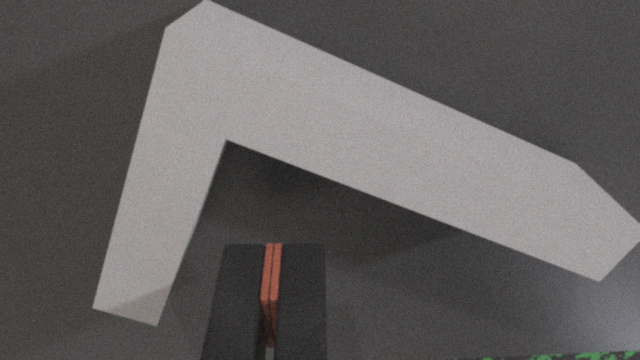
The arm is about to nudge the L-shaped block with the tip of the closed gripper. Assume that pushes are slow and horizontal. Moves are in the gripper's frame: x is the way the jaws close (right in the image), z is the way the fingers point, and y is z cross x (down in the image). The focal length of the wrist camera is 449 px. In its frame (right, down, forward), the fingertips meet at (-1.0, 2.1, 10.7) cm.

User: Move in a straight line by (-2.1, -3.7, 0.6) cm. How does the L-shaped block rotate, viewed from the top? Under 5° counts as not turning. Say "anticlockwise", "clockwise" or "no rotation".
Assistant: clockwise
